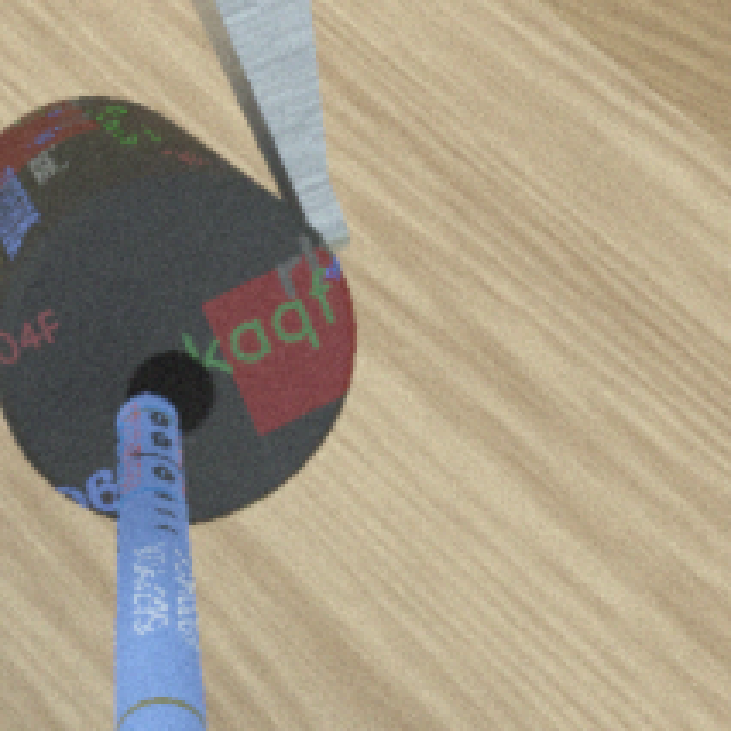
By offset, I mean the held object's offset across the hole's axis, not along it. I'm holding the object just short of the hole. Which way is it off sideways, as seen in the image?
Left.
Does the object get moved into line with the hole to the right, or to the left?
right
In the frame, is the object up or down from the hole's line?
It's up from the line in the frame.
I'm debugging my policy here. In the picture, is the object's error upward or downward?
Upward
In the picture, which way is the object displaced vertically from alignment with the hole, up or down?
Up
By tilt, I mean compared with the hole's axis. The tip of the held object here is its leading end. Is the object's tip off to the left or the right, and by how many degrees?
The right, 10°
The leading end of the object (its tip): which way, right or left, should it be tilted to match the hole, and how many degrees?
Left, 10°
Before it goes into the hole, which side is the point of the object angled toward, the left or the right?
It's angled toward the right.
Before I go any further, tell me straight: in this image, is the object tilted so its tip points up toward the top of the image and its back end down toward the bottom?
Yes
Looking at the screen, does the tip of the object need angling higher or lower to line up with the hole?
Lower
